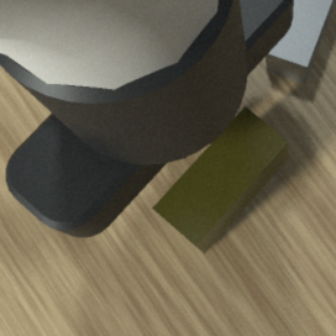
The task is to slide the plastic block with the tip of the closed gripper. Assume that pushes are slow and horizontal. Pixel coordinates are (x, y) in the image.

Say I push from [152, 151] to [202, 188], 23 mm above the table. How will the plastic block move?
It slides, and turns counterclockwise by about 10° (seen from above).
